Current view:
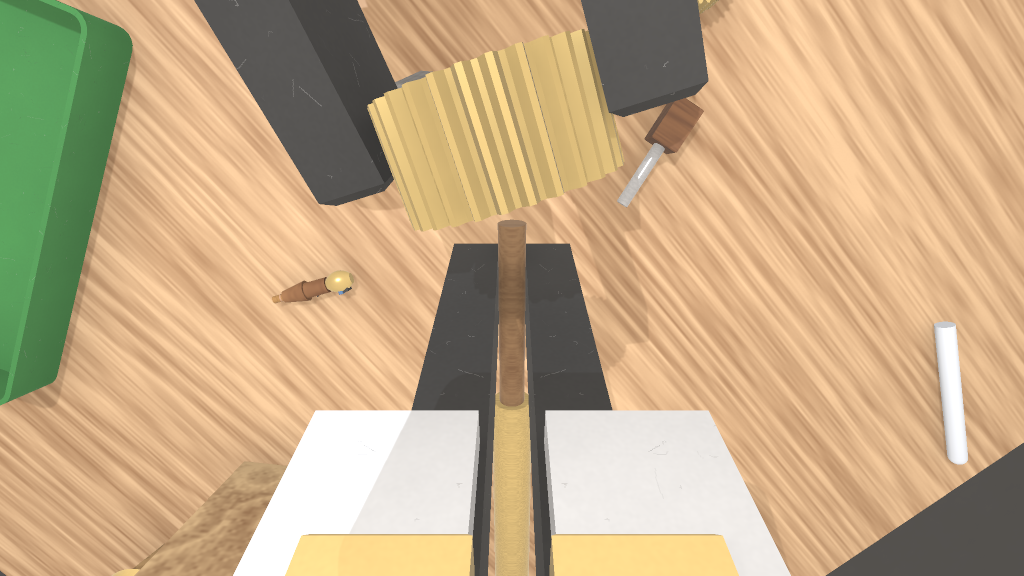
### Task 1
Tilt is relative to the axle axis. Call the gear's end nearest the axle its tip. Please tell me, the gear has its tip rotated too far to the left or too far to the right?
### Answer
Too far to the right.
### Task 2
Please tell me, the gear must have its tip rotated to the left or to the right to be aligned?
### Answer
To the left.
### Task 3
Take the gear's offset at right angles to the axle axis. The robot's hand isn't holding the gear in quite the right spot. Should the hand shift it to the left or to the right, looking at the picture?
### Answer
It should shift it to the left.
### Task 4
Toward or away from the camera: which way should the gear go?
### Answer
Away from the camera
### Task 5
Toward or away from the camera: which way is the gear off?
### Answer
Toward the camera
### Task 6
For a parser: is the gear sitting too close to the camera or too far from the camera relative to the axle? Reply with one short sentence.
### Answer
It is too close to the camera.
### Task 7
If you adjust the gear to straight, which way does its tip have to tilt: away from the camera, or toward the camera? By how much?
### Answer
Away from the camera, 5 degrees
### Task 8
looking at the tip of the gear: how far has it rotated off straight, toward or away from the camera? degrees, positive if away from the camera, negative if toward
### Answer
-5°
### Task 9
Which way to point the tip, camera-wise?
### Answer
Away from the camera.
